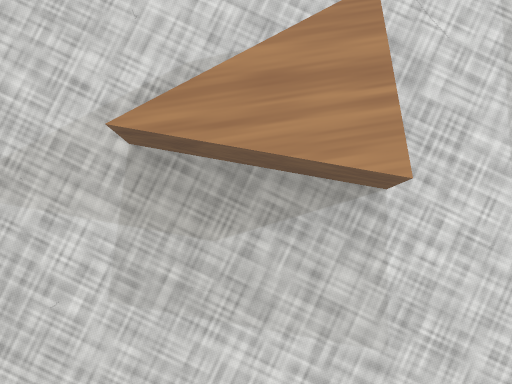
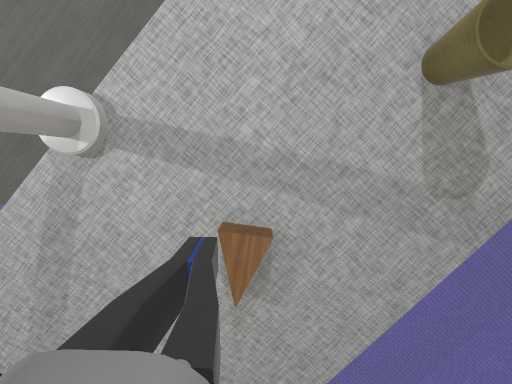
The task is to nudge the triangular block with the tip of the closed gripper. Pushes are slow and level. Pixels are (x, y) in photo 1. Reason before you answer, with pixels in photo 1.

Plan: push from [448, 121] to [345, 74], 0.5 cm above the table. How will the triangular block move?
Center of mass: [294, 107]
Looking along the push, its line passes 2.6 cm right of the center of mass.
Pushing on the right turns it counterclockwise.
Answer: It slides, and turns counterclockwise by about 10° (seen from above).
